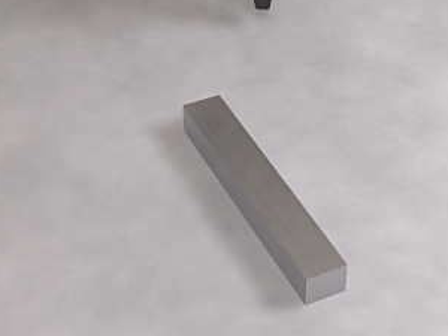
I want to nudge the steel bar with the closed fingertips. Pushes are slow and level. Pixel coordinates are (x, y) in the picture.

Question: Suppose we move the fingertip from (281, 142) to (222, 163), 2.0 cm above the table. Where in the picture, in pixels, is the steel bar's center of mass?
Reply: (259, 192)

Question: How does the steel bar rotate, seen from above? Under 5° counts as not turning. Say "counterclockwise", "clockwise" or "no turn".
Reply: counterclockwise
